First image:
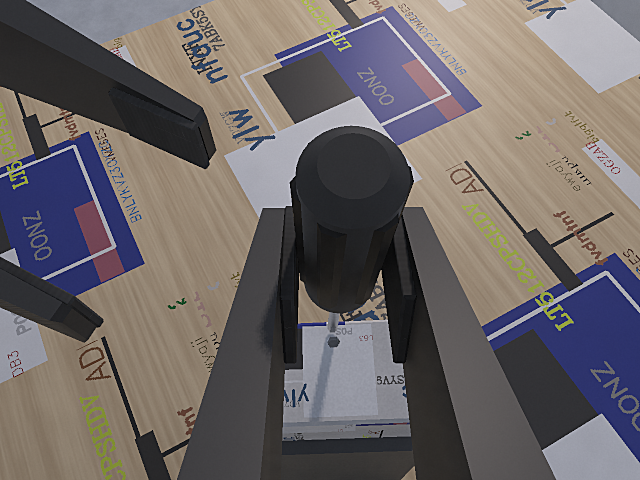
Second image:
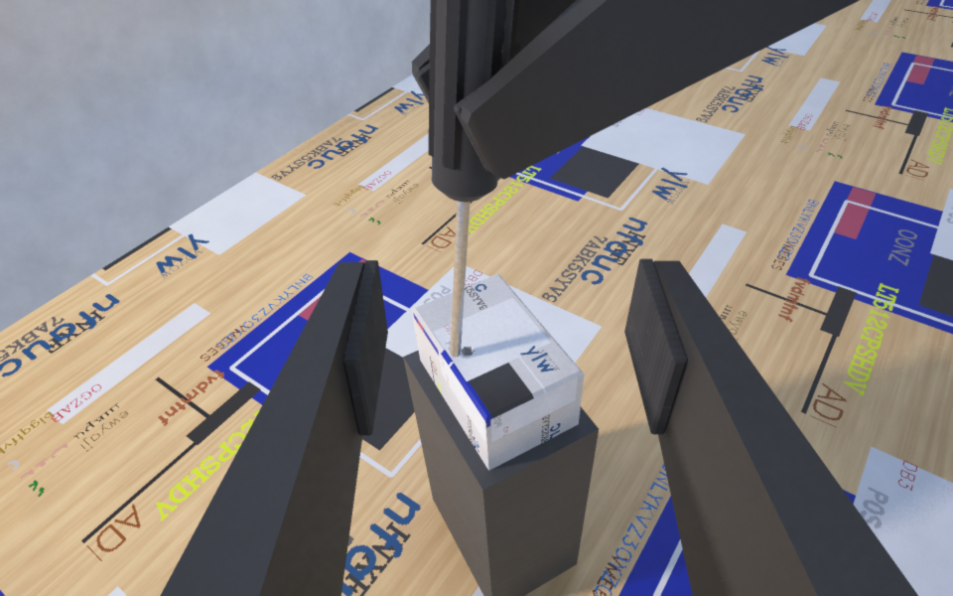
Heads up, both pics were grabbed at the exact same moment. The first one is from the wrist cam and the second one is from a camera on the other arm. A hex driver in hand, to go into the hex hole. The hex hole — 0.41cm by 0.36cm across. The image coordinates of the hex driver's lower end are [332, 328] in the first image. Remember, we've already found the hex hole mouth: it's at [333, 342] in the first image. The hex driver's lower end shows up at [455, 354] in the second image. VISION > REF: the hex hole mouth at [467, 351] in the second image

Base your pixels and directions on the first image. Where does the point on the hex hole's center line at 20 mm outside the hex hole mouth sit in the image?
[332, 320]
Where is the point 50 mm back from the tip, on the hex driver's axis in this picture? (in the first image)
[337, 288]
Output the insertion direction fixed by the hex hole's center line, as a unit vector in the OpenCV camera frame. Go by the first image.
[0.05, 0.47, 0.88]
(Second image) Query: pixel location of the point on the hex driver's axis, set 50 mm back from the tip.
[463, 209]
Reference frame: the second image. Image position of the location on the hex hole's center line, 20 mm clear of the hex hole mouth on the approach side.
[463, 304]
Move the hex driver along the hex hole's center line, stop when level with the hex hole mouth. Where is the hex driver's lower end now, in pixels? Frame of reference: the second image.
[455, 356]
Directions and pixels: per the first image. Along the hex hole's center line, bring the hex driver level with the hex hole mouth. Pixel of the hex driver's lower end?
[332, 329]
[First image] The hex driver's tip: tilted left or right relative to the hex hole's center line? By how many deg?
left, 2.1 deg
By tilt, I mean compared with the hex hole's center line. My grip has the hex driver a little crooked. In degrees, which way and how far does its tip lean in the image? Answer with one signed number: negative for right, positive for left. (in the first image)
2.1°
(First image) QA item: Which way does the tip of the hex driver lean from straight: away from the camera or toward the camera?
The tip leans 8.4° away from the camera.
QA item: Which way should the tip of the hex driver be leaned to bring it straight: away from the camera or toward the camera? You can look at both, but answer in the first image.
The tip should be leaned 8.4° toward the camera.
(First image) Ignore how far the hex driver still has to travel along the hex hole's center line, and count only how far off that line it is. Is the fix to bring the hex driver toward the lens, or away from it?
Toward the lens, 4 mm.
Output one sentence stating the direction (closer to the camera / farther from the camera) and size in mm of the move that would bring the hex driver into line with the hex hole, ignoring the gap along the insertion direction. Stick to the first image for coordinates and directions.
Move it 4 mm closer to the camera.
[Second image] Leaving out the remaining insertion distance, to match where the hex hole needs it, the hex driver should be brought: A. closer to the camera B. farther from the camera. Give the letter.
B
